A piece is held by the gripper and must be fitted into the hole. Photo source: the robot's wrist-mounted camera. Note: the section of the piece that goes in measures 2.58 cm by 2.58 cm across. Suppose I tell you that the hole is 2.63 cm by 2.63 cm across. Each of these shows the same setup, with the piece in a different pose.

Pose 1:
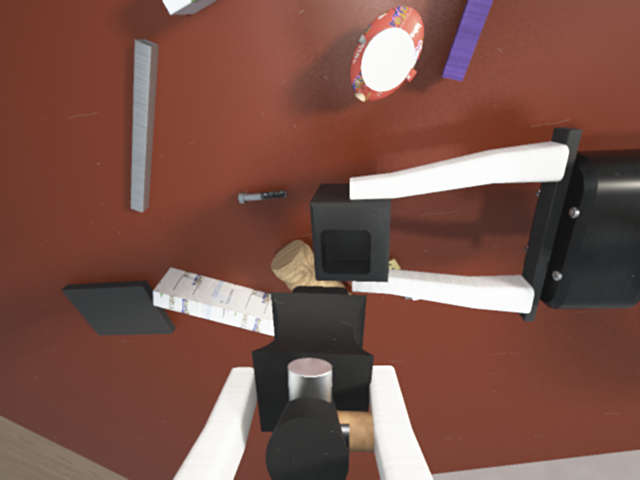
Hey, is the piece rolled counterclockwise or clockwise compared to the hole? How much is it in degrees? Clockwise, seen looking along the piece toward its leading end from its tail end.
clockwise, 4°
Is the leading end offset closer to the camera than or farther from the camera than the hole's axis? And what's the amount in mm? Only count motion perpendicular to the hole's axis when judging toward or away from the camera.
farther, 17.2 mm
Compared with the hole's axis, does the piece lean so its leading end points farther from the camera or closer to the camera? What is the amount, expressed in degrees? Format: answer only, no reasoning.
closer, 1°
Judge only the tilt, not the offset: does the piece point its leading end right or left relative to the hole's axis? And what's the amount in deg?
left, 6°
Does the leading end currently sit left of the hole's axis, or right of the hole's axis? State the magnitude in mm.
left, 6.5 mm
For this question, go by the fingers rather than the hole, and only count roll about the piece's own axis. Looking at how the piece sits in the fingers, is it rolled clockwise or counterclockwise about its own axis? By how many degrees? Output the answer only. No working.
clockwise, 4°
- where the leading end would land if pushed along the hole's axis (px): (328, 277)
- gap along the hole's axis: 28.2 mm

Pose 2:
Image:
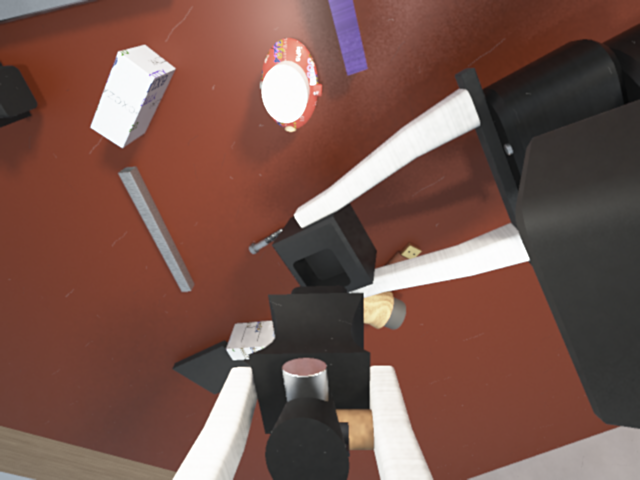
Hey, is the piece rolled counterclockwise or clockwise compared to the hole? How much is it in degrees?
clockwise, 27°
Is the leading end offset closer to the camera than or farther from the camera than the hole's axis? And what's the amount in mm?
closer, 4.3 mm
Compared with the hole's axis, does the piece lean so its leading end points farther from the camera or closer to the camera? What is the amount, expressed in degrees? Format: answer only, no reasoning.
farther, 5°
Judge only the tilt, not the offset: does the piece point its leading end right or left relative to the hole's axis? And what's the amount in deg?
left, 8°
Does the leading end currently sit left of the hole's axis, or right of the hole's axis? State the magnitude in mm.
right, 5.1 mm
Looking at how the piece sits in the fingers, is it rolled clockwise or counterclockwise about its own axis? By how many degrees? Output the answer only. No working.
0°
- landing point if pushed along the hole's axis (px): (332, 270)
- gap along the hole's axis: 32.0 mm

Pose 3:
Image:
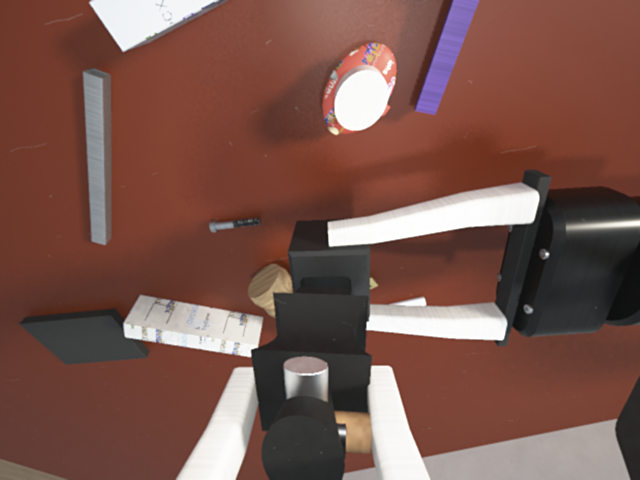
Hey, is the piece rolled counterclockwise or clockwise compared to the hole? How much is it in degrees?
clockwise, 2°
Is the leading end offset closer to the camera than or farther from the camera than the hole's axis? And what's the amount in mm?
closer, 5.3 mm
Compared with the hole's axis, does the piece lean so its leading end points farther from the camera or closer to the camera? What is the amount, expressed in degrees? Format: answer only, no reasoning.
farther, 2°
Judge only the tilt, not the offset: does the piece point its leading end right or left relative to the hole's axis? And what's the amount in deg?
right, 3°
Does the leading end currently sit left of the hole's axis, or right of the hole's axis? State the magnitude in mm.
left, 0.8 mm
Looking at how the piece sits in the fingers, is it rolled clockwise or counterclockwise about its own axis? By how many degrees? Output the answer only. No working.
clockwise, 2°
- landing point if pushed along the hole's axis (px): (325, 289)
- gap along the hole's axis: 15.7 mm

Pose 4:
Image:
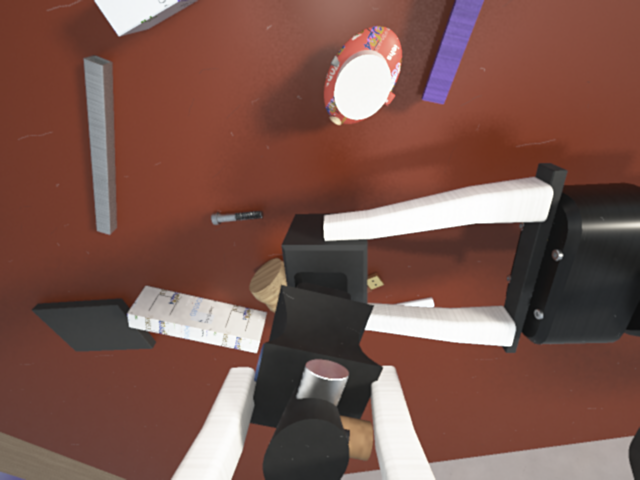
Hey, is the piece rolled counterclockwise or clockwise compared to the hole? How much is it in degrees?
clockwise, 17°
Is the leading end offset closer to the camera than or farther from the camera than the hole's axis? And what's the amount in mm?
farther, 0.1 mm
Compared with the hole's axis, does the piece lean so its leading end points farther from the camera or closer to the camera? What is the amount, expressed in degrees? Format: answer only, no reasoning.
farther, 2°
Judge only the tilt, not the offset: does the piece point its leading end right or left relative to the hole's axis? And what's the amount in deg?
left, 3°
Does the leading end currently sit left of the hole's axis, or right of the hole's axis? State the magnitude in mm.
0.0 mm
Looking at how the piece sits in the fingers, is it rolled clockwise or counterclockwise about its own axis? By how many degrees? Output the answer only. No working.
clockwise, 17°
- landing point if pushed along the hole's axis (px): (321, 294)
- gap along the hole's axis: 10.4 mm

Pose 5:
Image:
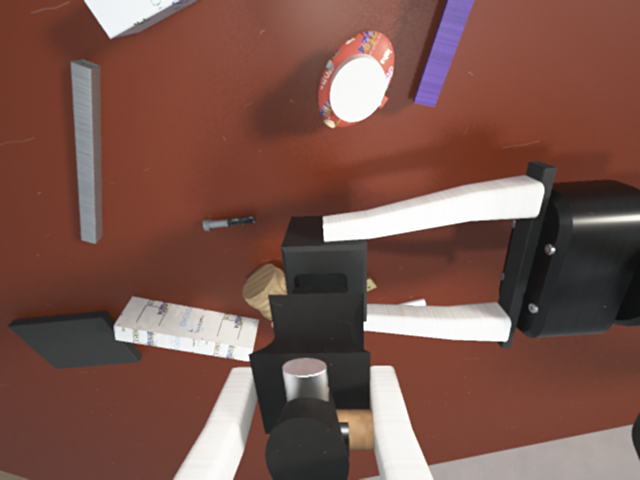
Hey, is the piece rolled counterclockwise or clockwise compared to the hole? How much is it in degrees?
0°
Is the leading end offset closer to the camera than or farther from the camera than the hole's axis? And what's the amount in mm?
0.0 mm
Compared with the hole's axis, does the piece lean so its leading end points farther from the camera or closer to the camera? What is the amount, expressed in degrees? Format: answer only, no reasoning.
0°
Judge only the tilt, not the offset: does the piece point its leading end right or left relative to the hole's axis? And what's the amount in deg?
0°
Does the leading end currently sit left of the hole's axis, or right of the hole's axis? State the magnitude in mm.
0.0 mm
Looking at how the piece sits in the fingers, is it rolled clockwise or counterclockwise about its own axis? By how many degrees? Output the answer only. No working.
0°
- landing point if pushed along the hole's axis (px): (321, 295)
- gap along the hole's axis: 9.5 mm

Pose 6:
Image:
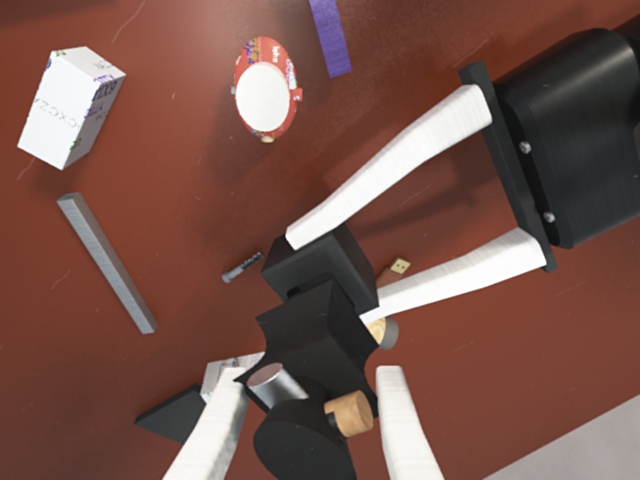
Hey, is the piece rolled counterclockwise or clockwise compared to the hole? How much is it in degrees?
0°
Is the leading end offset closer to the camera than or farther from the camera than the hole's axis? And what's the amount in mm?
0.0 mm
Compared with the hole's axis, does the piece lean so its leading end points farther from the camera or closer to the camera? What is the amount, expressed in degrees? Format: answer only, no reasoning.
0°
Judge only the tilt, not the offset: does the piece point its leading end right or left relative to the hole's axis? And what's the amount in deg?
0°
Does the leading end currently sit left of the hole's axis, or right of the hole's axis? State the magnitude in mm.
0.0 mm
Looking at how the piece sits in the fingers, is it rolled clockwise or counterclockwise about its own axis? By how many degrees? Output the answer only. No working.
counterclockwise, 28°
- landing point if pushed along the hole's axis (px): (320, 300)
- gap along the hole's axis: 5.4 mm

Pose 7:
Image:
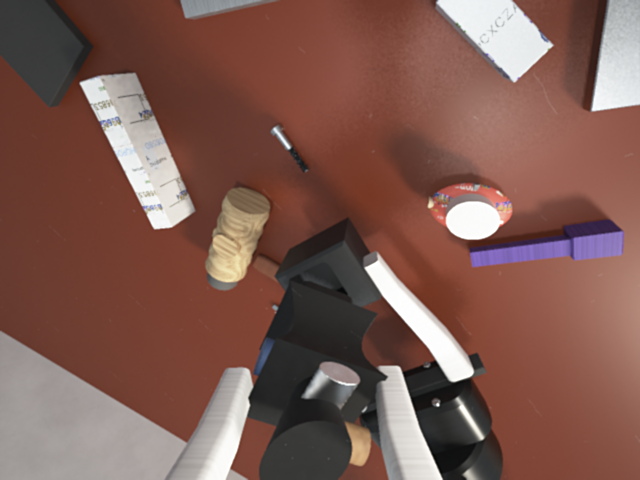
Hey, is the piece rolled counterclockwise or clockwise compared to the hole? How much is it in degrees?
counterclockwise, 35°
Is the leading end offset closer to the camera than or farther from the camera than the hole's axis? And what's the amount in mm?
closer, 7.0 mm
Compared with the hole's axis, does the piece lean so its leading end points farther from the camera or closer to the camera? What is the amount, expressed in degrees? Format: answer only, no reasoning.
closer, 2°
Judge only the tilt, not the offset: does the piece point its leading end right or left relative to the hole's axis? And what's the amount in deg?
left, 6°
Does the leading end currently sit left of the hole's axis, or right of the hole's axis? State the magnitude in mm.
right, 2.6 mm
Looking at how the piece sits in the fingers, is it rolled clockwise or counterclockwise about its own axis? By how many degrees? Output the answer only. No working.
clockwise, 26°
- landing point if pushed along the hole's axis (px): (325, 279)
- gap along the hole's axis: 26.8 mm

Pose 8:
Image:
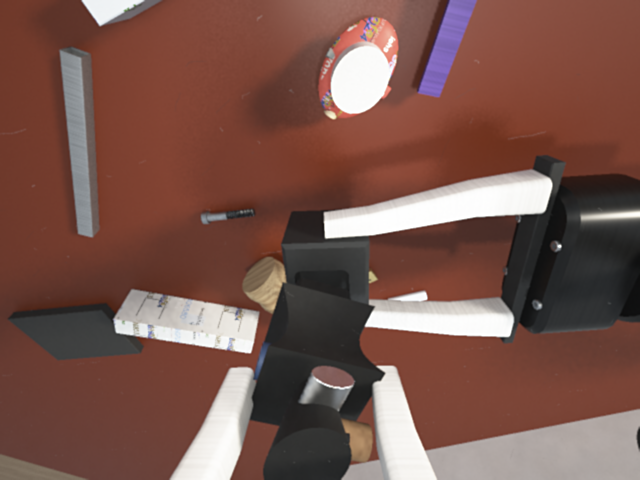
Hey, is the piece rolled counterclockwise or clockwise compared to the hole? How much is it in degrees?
clockwise, 21°
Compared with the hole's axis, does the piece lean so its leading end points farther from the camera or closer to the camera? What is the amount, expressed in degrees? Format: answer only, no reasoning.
closer, 1°
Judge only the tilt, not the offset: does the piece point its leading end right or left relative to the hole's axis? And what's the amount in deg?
left, 1°
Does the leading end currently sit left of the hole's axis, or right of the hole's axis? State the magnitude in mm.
left, 2.2 mm
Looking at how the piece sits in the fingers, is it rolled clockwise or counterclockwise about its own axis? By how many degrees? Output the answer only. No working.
clockwise, 21°
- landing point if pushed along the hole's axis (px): (318, 292)
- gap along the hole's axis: 8.2 mm
